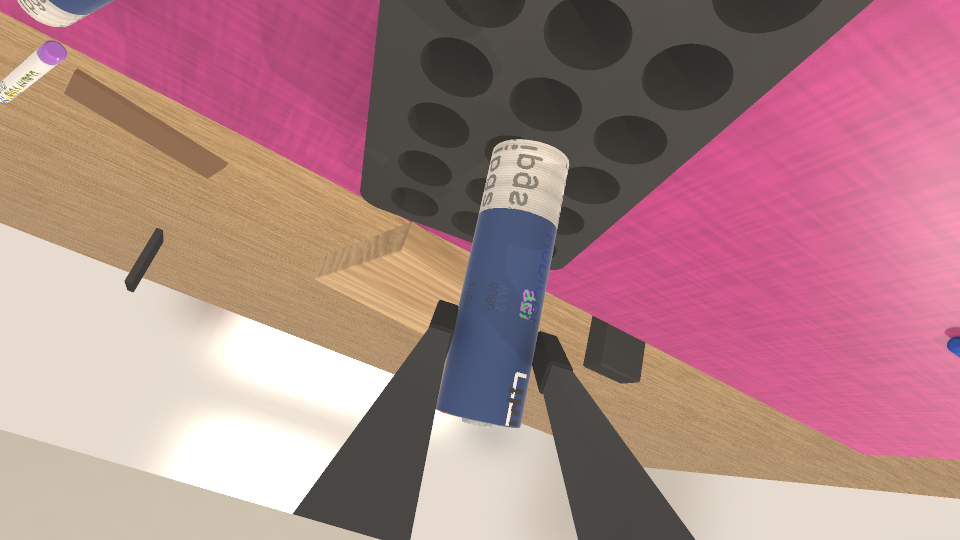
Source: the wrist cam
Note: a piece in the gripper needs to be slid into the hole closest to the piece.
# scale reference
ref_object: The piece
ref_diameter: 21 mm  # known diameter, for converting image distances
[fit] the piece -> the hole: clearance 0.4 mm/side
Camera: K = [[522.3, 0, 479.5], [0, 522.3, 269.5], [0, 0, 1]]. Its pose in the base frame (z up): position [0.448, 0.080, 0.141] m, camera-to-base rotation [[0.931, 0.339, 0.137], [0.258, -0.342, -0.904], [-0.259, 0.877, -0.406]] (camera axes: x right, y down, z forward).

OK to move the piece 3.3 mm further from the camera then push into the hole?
Not yet. Swing the piece's rear end 4° to the left and 11° nearer to the camera, pivoting on its tip. Then make that move, and push it straight in.
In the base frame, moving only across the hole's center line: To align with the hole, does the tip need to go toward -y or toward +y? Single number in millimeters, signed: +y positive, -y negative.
-3.2
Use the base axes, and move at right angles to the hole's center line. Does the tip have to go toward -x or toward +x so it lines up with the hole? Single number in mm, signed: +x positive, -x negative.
0.6
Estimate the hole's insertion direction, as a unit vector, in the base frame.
[0.00, 0.00, -1.00]
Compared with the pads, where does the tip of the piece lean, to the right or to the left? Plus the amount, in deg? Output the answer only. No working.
5° left
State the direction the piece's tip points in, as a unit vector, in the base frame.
[-0.10, 0.18, -0.98]
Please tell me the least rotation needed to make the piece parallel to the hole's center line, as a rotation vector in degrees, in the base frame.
[-10, -6, 0]
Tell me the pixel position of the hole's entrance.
(545, 106)
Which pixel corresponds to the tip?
(530, 157)
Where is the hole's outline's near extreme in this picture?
(552, 79)
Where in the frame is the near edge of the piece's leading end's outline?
(536, 139)
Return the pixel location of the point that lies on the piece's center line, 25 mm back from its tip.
(513, 244)
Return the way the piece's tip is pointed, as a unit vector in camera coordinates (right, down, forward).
[0.21, -0.95, 0.22]
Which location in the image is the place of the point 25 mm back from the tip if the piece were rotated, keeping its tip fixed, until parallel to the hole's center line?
(509, 235)
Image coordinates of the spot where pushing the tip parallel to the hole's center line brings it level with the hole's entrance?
(547, 98)
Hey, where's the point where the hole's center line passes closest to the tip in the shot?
(528, 164)
